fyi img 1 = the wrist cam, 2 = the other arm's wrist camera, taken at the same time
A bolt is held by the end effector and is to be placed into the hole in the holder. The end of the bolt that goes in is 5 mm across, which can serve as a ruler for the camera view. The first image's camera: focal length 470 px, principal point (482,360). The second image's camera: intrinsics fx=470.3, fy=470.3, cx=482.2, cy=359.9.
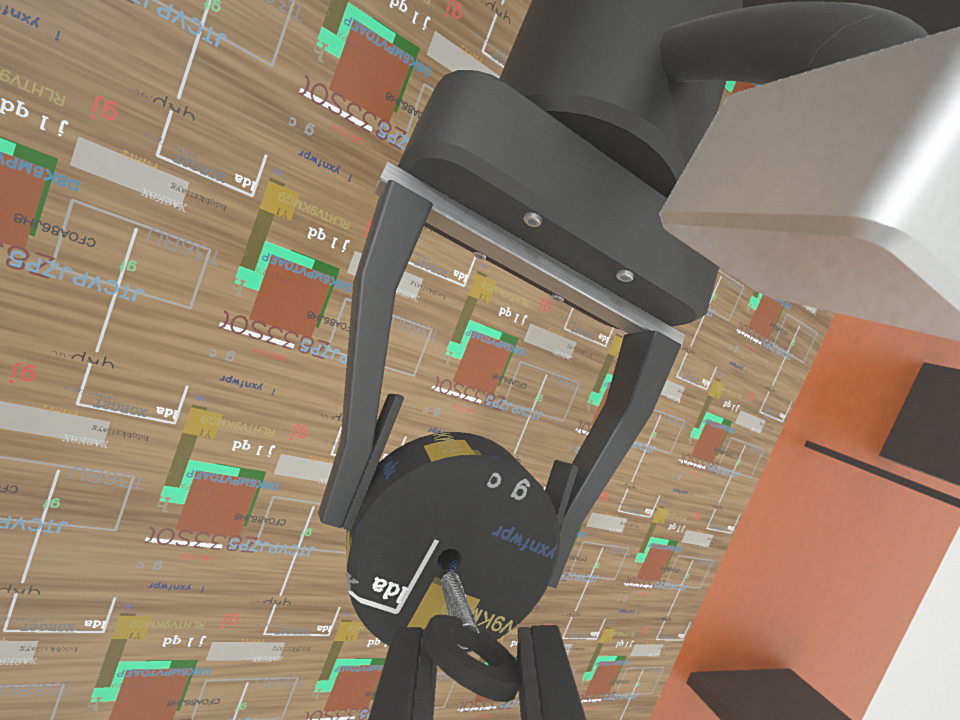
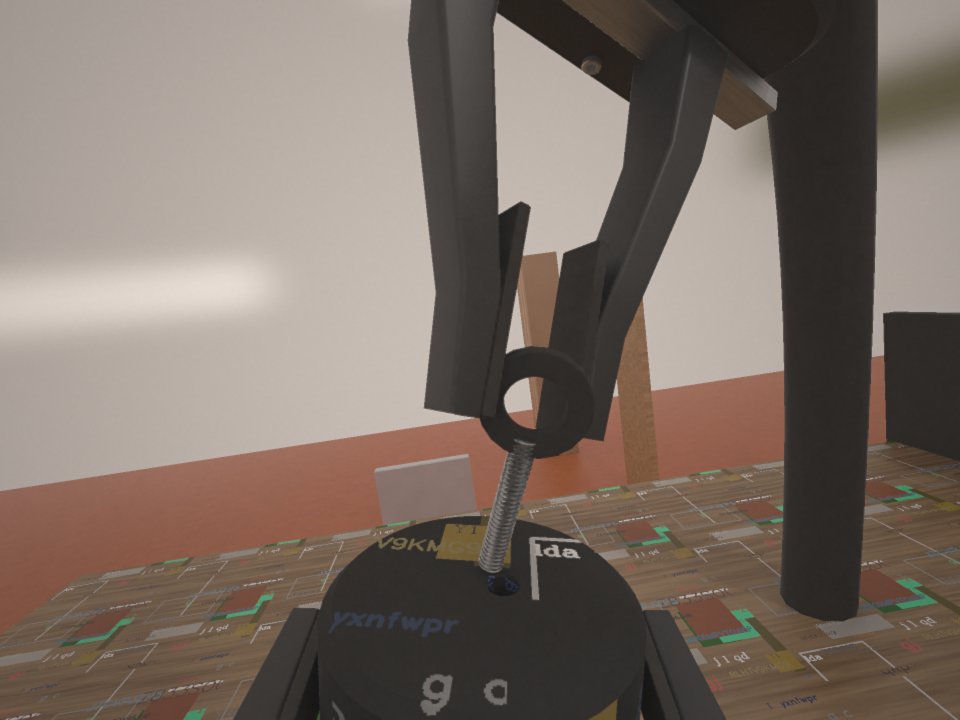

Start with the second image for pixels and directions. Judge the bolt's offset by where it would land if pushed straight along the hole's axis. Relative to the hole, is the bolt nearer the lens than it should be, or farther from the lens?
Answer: Farther
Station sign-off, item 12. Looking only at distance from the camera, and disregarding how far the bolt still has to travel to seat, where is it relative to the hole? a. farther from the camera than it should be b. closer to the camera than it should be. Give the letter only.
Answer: a
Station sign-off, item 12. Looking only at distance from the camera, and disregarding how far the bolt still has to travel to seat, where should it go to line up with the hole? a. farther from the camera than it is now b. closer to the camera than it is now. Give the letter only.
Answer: b
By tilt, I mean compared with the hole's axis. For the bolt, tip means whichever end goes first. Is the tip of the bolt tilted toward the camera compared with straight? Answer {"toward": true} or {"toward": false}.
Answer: {"toward": false}
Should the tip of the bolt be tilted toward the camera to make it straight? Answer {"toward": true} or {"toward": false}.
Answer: {"toward": true}
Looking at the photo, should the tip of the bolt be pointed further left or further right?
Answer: It should be pointed further right.
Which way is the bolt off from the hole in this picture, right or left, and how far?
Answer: Left, 2.5 mm
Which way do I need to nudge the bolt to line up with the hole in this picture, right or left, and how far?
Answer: Right, 2.5 mm
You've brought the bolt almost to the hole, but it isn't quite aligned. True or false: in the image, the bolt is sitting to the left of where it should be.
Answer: True
